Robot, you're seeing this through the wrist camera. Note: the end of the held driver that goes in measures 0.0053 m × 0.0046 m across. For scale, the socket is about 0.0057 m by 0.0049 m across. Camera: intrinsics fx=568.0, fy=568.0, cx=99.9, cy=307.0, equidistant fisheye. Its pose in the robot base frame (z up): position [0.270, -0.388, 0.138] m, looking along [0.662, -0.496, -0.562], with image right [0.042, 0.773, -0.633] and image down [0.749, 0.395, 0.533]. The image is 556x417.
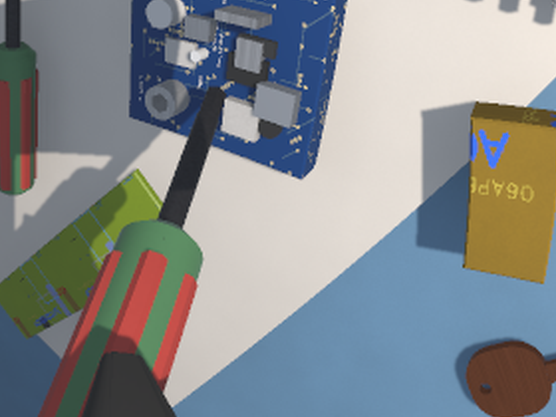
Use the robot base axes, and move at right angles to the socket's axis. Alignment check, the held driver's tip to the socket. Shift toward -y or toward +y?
-y
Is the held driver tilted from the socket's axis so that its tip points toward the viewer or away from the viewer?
Away
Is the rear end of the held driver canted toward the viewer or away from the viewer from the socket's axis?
Toward
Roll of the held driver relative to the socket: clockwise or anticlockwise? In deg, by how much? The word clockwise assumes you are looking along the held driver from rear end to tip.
Hard to tell from this view: probably between 34° clockwise and 3° clockwise. A closer look or another angle would help.
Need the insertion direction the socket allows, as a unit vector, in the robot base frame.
[0.00, 0.00, -1.00]
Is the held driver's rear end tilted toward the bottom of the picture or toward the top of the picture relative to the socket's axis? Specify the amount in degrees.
Down, 25°
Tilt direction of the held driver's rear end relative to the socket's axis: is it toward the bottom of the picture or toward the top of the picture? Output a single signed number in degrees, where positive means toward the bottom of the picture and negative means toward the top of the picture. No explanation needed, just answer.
25
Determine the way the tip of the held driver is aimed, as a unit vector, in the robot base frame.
[-0.30, -0.29, -0.91]
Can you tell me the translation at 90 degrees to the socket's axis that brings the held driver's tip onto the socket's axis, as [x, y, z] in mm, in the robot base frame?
[8.3, -18.9, 0.0]
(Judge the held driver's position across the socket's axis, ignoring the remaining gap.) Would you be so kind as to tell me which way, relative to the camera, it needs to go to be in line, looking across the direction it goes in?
Away from the camera
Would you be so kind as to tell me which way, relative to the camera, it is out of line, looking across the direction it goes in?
Toward the camera
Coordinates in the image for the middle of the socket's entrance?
(159, 103)
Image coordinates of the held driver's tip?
(216, 93)
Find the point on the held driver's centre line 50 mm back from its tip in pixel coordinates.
(158, 254)
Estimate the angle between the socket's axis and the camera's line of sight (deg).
39°
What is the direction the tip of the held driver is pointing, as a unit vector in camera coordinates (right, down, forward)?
[0.34, -0.82, 0.46]
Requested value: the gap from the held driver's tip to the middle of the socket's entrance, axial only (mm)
3.8 mm
